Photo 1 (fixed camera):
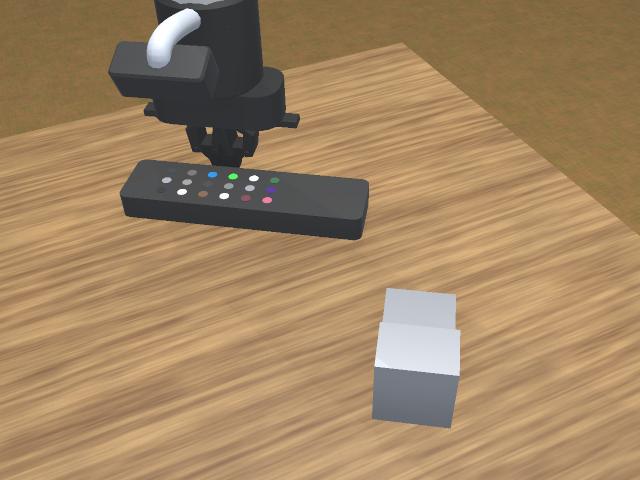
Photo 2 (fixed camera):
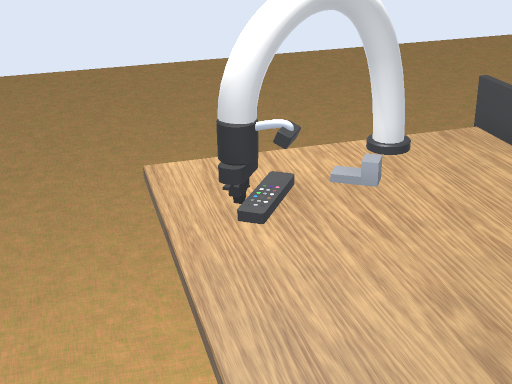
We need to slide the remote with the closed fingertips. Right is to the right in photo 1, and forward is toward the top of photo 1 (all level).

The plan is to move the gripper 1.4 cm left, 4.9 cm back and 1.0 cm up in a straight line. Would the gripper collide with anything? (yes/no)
yes
